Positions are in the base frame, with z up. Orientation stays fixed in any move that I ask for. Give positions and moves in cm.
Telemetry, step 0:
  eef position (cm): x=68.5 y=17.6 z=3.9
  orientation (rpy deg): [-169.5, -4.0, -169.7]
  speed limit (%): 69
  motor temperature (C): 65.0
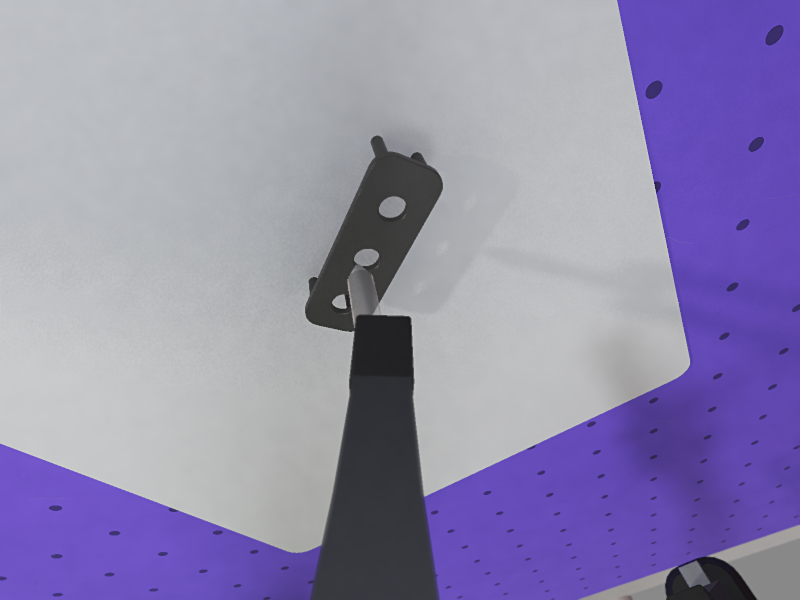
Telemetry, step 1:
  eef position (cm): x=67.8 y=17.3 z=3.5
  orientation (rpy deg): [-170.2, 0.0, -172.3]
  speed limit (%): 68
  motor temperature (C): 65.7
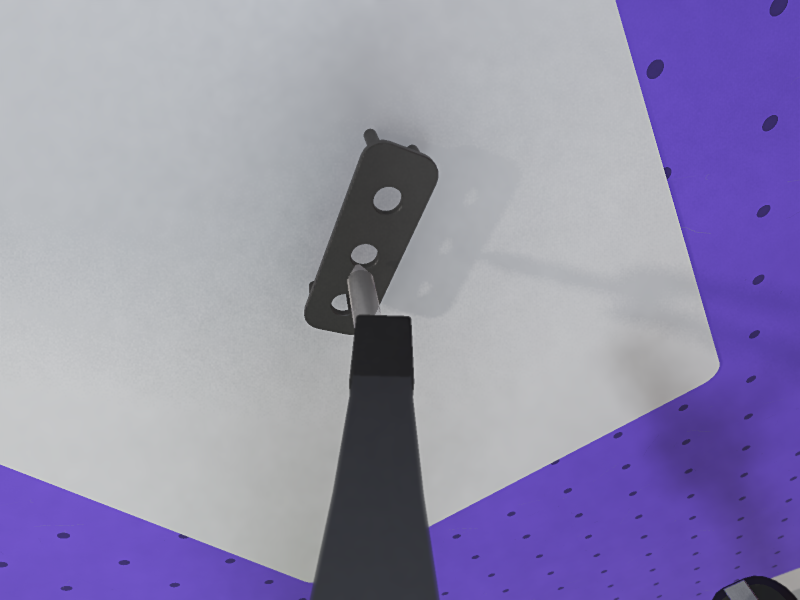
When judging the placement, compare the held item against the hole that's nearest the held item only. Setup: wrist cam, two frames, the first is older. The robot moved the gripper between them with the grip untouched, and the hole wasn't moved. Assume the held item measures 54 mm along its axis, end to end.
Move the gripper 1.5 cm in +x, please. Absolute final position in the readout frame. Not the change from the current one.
x=69.3 y=17.3 z=3.5
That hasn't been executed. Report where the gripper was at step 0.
x=68.5 y=17.6 z=3.9
